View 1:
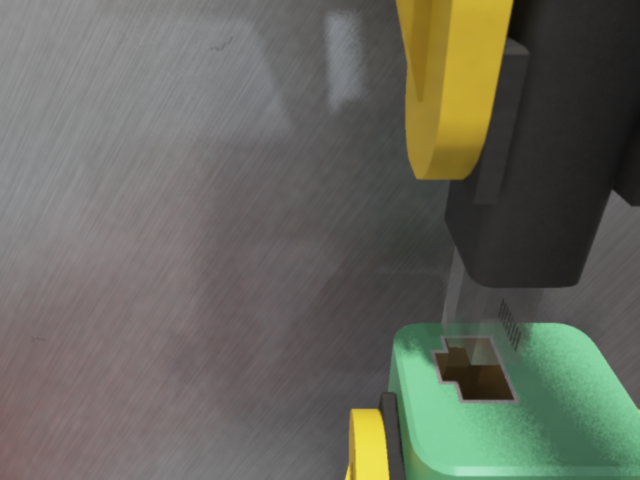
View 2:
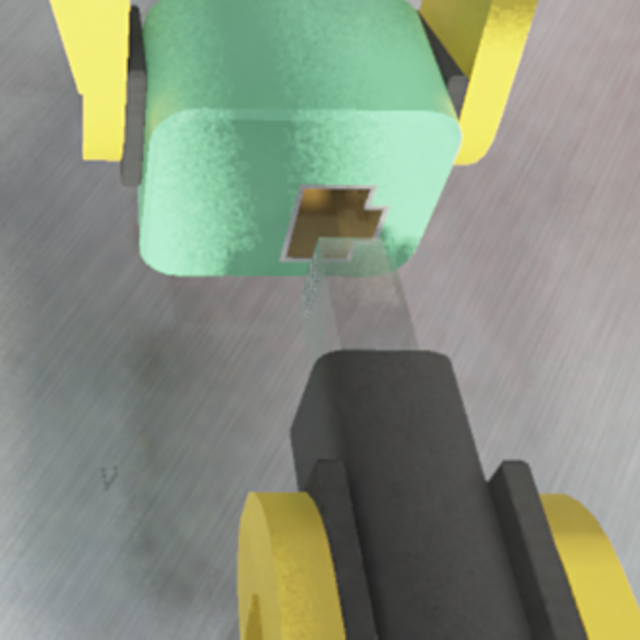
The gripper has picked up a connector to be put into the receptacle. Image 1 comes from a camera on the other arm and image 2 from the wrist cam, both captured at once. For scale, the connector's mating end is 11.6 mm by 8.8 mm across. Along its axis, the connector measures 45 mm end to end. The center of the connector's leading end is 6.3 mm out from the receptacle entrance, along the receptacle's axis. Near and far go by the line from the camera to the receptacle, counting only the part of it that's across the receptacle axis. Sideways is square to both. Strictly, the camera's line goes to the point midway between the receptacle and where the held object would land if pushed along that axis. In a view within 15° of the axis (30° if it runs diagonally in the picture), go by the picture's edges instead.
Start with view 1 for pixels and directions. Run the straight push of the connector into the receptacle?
Yes. It's lined up and straight, so slide it straight in.
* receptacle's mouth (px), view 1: [476, 366]
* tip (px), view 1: [482, 336]
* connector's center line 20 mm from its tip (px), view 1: [512, 214]
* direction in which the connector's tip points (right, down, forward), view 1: [0.00, 0.85, 0.53]
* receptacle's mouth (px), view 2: [326, 224]
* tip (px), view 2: [338, 269]
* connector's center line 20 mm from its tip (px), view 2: [375, 442]
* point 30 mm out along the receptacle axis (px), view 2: [382, 479]
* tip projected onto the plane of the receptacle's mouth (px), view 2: [328, 224]
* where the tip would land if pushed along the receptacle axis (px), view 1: [475, 366]
